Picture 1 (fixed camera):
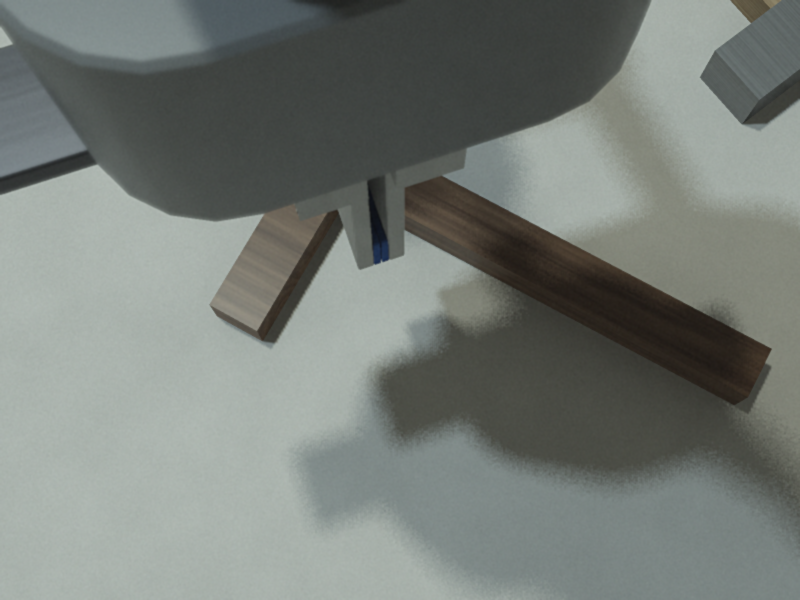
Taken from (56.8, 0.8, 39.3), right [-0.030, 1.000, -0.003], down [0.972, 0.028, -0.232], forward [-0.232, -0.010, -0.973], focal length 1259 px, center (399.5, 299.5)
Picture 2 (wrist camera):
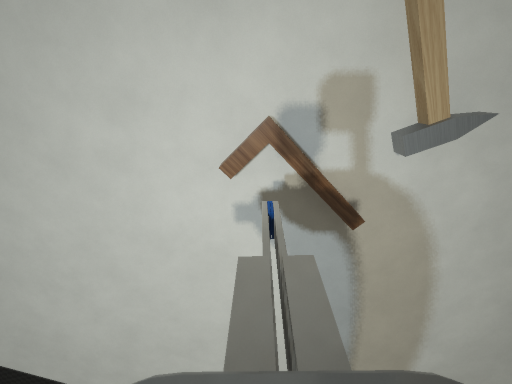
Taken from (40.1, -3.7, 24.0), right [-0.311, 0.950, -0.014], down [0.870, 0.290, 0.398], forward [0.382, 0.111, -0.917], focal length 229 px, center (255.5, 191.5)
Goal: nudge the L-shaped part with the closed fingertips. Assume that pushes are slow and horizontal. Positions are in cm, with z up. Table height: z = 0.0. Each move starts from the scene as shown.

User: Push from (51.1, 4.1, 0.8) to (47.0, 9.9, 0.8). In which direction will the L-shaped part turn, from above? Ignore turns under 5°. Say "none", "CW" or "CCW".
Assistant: CCW

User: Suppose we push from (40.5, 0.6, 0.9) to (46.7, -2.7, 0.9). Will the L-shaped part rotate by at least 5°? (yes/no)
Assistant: yes

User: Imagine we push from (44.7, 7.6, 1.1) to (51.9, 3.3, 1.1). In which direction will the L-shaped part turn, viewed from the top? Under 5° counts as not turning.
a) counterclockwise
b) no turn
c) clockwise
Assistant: c

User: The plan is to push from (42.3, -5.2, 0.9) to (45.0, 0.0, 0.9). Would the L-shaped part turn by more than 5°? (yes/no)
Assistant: no

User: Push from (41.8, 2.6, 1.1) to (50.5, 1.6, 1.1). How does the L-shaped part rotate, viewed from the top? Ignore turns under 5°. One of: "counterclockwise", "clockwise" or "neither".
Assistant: counterclockwise

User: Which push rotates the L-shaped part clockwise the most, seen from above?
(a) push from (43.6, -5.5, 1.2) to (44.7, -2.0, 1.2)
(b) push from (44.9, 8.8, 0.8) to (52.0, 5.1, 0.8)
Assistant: (b)
